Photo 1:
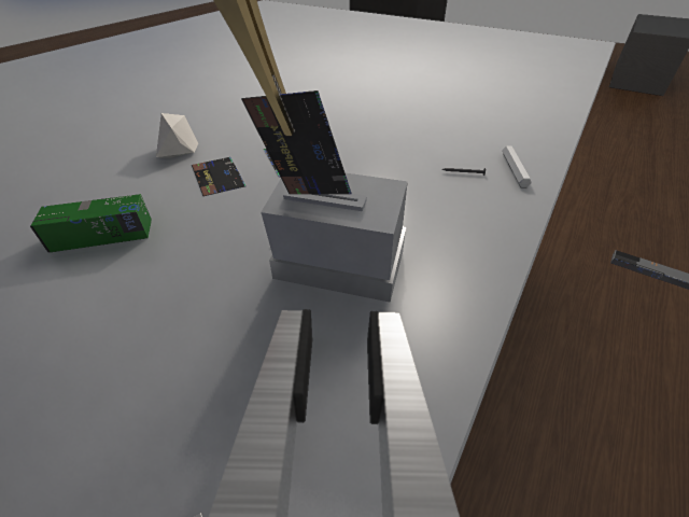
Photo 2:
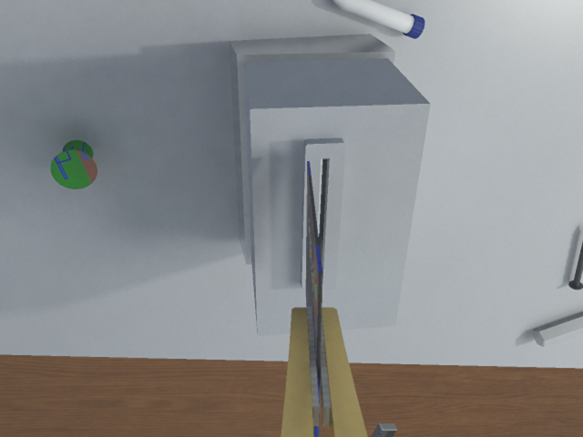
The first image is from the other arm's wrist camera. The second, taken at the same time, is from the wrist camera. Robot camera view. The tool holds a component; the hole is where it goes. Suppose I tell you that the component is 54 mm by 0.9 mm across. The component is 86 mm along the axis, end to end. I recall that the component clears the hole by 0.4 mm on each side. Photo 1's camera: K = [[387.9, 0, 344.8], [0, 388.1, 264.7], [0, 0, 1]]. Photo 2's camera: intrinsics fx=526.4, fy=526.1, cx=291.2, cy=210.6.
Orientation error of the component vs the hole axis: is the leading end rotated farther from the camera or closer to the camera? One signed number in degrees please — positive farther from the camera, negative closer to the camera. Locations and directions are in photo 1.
2

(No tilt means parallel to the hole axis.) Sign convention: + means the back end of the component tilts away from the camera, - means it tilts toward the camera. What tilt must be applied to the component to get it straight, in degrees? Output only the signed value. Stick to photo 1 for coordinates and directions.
+2

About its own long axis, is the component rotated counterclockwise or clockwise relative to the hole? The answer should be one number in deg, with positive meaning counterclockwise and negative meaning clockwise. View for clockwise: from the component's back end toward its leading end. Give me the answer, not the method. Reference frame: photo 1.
0

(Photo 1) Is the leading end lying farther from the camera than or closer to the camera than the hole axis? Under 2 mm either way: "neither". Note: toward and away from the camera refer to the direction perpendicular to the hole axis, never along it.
Closer

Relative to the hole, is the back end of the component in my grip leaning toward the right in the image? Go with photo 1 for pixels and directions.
No

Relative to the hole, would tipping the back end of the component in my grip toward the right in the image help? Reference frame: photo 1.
Yes
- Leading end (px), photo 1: (319, 194)
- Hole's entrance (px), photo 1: (324, 195)
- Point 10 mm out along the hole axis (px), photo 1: (323, 185)
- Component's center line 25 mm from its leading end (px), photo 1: (309, 170)
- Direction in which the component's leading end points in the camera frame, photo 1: [0.25, 0.57, 0.78]
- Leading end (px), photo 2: (307, 230)
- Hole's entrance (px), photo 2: (322, 223)
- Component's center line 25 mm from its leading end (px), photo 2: (309, 260)
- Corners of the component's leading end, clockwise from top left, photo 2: (307, 164), (309, 164), (307, 290), (305, 290)
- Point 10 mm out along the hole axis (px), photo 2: (326, 238)
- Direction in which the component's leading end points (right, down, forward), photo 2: [0.00, -0.36, 0.93]
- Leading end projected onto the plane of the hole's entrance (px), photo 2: (305, 221)
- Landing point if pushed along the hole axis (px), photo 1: (320, 200)

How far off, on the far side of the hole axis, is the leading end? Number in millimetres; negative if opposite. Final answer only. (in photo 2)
-3

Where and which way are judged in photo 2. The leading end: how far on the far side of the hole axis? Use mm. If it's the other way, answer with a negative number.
-3

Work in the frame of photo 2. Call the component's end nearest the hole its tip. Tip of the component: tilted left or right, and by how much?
Right by 3°
